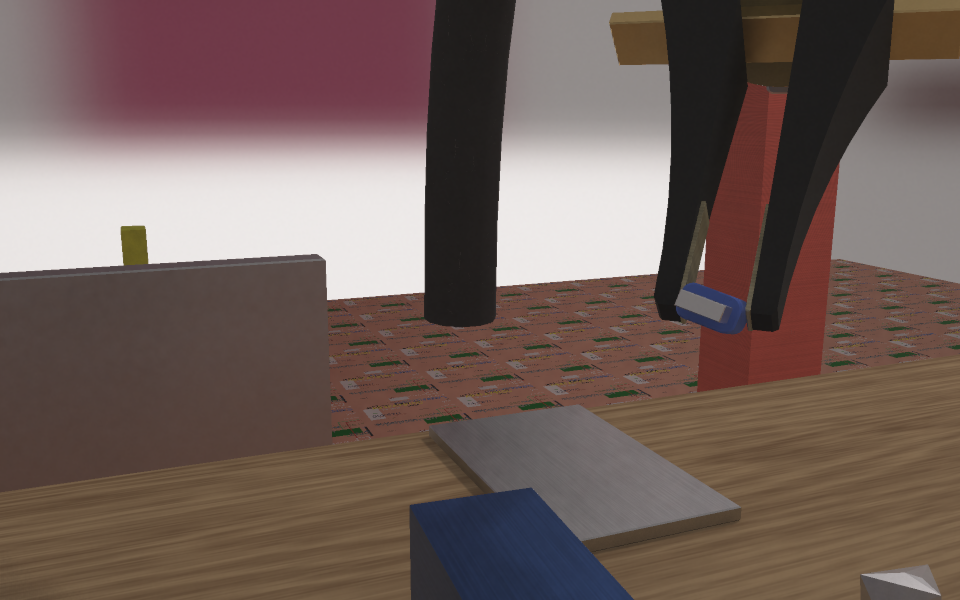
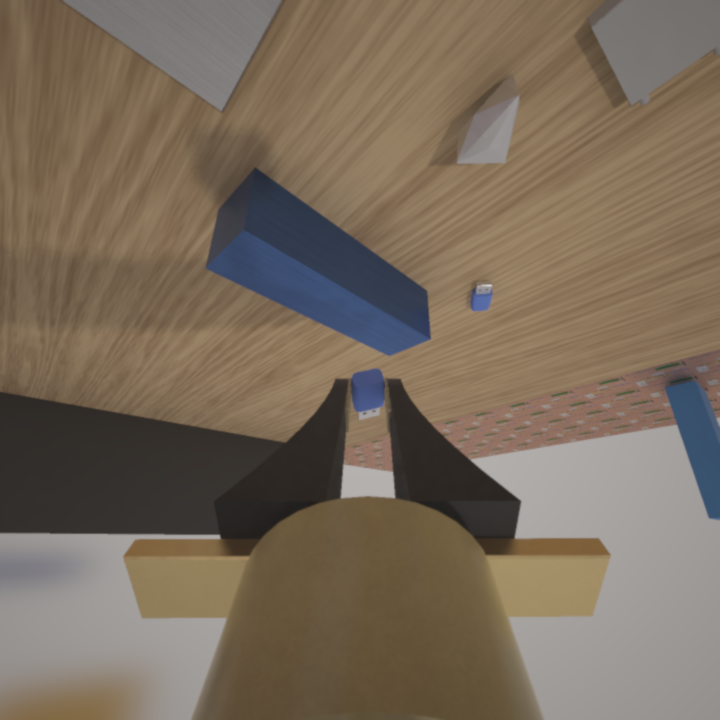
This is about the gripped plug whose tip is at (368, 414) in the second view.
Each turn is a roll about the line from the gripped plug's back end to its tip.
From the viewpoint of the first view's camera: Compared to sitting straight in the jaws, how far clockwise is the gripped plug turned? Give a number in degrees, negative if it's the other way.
15
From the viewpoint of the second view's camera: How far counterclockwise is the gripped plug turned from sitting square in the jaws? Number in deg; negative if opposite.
15
